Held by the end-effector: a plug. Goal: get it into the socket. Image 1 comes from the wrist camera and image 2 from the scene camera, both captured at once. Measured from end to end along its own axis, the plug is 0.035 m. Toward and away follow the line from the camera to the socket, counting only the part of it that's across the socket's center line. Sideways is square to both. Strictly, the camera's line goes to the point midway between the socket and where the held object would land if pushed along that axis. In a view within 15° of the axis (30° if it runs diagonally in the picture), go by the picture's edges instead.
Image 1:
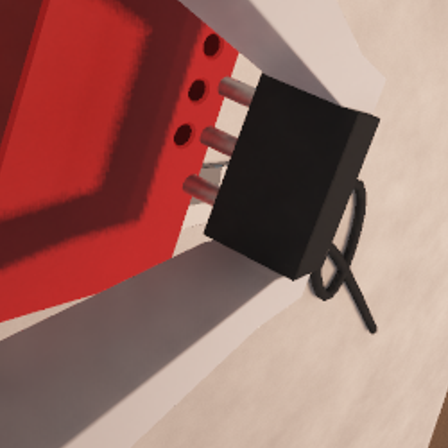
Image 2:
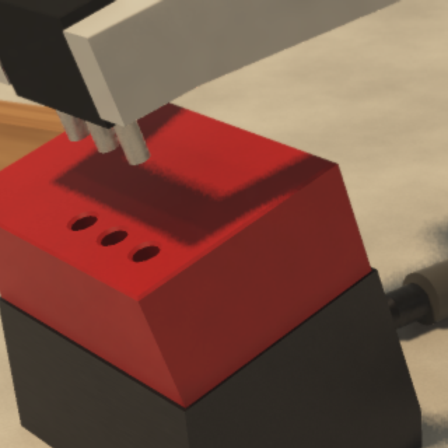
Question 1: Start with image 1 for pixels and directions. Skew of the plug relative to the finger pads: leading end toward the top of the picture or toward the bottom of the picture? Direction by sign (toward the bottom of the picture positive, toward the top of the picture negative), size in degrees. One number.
0
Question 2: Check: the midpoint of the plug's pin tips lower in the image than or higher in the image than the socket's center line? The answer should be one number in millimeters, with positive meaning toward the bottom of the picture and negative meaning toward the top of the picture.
9.0
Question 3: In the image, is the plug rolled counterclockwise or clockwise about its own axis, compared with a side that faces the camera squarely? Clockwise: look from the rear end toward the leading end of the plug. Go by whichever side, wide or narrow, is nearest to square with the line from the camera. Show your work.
Across its leading end, its midline runs from (187,191) to (228,77)
Square to the camera, that would run from (177,191) to (236,81)
So it's rolled about 13° counterclockwise
Answer: Counterclockwise
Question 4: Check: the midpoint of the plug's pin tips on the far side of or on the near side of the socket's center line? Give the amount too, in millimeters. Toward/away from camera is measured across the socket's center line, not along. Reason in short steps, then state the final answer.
Image 1: leading end at (207,135), socket at (199,91)
Image 2: leading end at (108,146), socket at (113,235)
Let g be the gap along the axis, d the offset away from image 1's camera, and s the offset downward in image 1
s ≈ 9.0 mm
In image 1 it looks 5.1 mm out along the axis: 0.78 g + 0.62 d - 0.03 s = 5.1
In image 2 it looks 6.6 mm across the axis (right is positive): -0.98 d - 0.21 s = 6.6
Solving: g = 13.8 mm, d = -8.7 mm
Answer: 8.7 mm to the near side
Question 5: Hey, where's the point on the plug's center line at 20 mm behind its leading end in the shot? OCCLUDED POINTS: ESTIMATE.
(280,169)
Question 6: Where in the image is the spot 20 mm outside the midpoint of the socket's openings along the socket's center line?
(265,117)
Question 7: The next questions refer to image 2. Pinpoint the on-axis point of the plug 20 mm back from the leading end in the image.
(70,60)
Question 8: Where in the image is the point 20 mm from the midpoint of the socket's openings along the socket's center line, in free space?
(76,153)
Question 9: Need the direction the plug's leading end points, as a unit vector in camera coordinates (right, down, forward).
[0.25, 0.76, 0.60]
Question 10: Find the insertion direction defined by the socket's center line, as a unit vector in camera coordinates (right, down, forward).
[0.23, 0.75, 0.62]
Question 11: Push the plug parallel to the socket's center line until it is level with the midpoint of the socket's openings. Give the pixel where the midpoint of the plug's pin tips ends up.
(132,202)
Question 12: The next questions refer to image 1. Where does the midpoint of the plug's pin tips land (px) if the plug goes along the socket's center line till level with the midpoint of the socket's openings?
(160,115)
